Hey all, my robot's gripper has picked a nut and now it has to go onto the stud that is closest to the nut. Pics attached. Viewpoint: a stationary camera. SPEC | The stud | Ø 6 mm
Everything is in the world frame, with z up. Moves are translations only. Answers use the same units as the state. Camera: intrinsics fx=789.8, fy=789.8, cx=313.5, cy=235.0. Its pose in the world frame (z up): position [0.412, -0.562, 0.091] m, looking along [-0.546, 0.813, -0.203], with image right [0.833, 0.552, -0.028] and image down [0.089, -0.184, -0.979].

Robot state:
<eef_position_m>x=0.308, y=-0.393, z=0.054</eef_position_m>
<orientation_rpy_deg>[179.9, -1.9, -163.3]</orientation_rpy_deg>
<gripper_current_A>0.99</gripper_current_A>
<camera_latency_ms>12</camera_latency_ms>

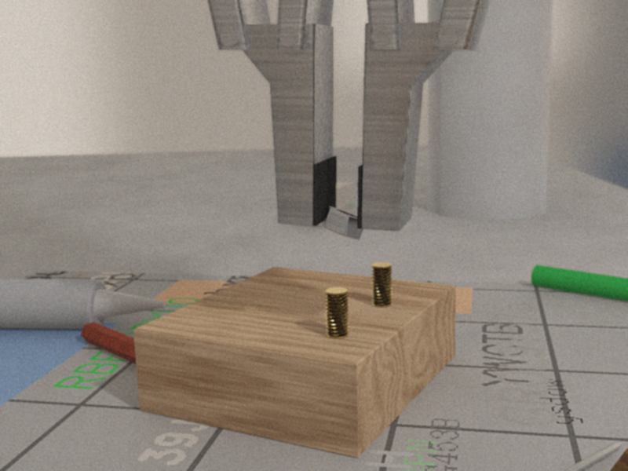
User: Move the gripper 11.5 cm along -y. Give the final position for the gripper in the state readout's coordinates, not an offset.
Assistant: x=0.308, y=-0.508, z=0.054
